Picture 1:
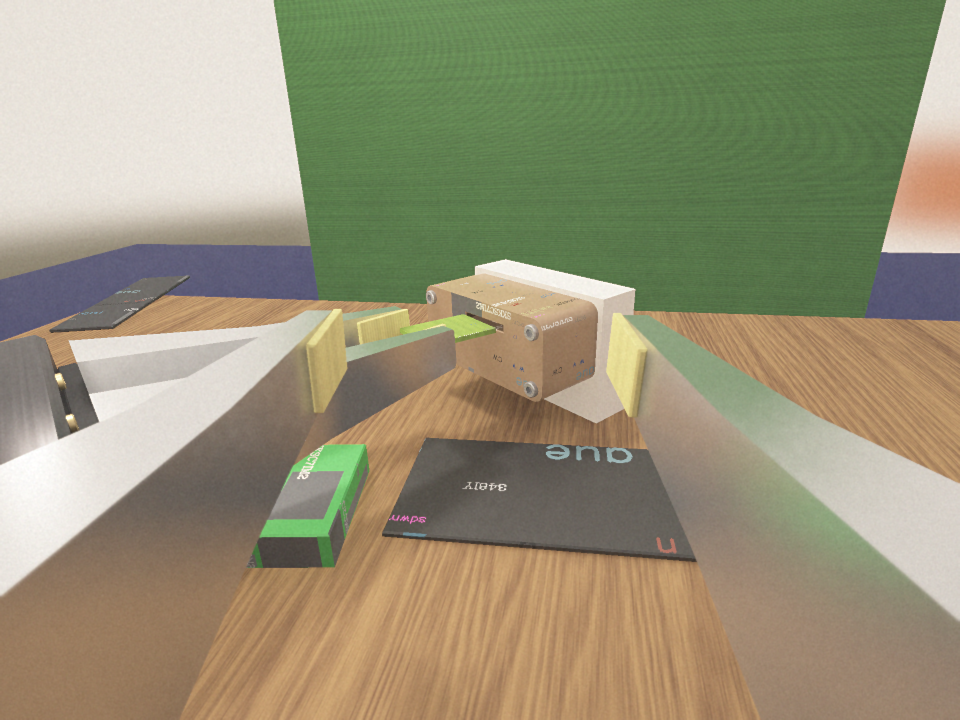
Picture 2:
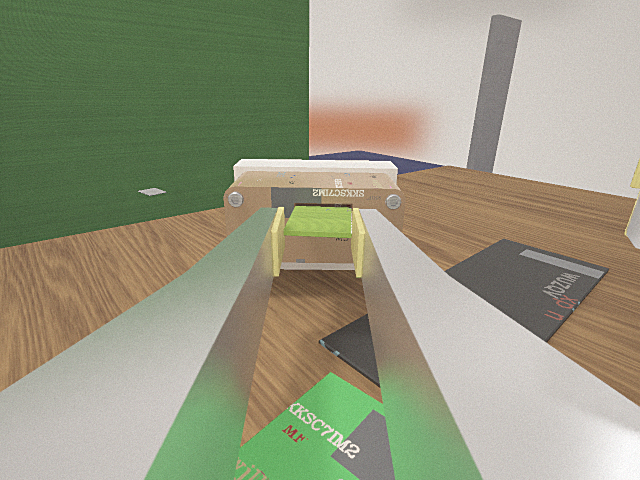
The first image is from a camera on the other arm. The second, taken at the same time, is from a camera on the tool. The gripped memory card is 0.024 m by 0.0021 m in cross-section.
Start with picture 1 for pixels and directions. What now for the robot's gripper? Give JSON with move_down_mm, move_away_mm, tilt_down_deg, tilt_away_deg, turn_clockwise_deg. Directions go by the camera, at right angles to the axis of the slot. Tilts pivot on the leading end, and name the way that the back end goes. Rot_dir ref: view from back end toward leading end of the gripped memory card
{"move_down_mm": 0.1, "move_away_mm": -0.1, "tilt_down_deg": 3, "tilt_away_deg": -3, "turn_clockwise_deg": 0}
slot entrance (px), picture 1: (483, 321)
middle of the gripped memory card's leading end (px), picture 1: (479, 323)
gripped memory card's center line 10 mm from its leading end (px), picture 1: (459, 327)
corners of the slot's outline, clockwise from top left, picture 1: (465, 312), (502, 325), (502, 332), (466, 318)
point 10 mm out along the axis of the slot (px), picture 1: (465, 327)
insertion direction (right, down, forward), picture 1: [0.77, -0.27, 0.58]
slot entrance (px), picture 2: (323, 207)
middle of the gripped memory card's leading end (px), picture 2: (323, 209)
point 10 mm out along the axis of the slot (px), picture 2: (323, 214)
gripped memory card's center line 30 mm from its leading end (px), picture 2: (317, 232)
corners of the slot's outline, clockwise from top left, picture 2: (295, 203), (352, 204), (351, 211), (295, 210)
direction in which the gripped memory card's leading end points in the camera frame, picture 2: [0.08, -0.35, 0.93]
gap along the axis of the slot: 2.4 mm
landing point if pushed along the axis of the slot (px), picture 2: (323, 207)
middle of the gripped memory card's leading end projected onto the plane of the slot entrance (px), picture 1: (483, 321)
